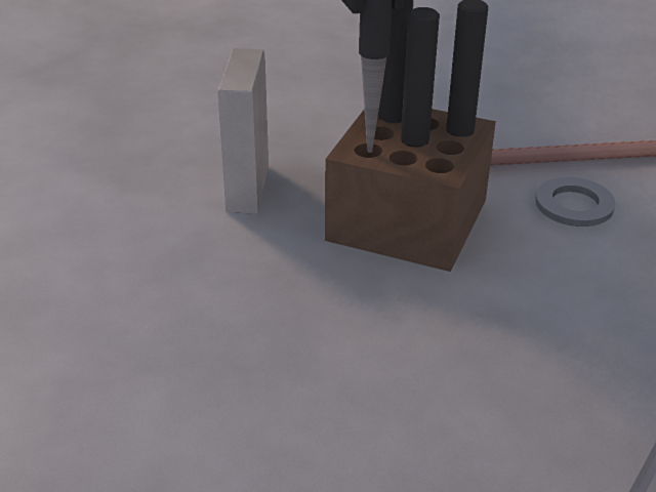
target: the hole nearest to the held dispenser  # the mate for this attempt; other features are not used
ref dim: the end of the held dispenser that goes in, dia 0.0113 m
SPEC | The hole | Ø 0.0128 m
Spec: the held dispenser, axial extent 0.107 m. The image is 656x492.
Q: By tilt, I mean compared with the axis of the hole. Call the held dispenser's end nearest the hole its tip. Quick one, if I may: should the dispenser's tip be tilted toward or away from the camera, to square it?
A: Away

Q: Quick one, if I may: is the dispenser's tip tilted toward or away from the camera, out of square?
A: Toward

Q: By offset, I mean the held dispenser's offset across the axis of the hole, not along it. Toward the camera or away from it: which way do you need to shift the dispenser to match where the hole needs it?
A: Away

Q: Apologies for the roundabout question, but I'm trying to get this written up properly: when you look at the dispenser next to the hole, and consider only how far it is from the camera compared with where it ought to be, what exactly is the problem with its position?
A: It's too close to the camera

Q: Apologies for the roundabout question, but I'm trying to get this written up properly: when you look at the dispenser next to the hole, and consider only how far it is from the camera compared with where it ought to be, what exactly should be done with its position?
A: Move it farther from the camera

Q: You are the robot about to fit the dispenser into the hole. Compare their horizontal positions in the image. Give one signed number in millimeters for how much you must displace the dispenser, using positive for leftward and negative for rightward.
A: +0.7 mm

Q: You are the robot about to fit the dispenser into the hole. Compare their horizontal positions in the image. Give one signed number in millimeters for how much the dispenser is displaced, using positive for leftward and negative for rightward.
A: -0.7 mm

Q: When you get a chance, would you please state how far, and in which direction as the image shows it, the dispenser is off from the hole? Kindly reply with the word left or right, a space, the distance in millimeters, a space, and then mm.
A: right 0.7 mm
